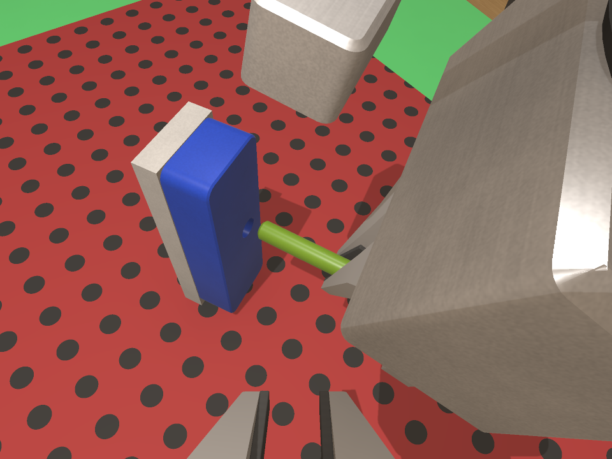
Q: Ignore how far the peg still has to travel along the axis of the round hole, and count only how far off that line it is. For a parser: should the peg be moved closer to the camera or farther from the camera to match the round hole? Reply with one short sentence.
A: It should be moved farther from the camera.
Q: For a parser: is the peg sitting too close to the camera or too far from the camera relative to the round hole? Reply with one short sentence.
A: It is too close to the camera.
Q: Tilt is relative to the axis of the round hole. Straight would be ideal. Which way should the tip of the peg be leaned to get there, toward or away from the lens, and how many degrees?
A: Toward the lens, 4°
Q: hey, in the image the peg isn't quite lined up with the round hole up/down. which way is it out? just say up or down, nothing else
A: up
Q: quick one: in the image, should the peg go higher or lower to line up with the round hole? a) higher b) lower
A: b
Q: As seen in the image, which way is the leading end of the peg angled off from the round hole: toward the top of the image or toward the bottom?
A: top
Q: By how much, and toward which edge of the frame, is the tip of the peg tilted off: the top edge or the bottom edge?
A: 2° toward the top edge
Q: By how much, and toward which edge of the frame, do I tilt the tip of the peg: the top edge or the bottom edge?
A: 2° toward the bottom edge
